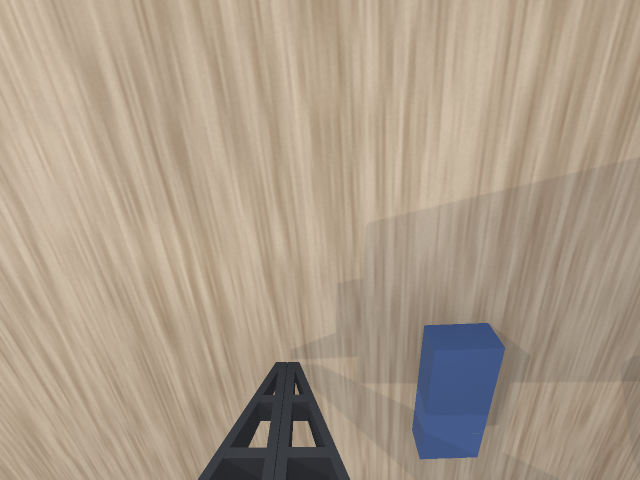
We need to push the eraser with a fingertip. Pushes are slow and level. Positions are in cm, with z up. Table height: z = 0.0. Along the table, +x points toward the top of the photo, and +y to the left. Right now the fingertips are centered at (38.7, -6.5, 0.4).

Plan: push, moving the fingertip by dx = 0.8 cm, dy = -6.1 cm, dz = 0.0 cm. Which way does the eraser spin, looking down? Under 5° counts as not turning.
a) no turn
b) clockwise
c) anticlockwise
b

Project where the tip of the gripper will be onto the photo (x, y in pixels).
(478, 347)

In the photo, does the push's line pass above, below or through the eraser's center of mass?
Above it
